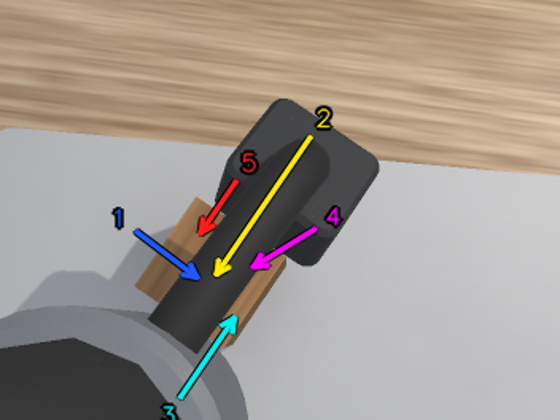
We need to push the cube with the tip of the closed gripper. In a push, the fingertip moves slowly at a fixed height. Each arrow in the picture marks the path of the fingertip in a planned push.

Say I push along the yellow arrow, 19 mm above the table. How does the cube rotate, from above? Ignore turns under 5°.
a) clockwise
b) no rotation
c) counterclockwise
b
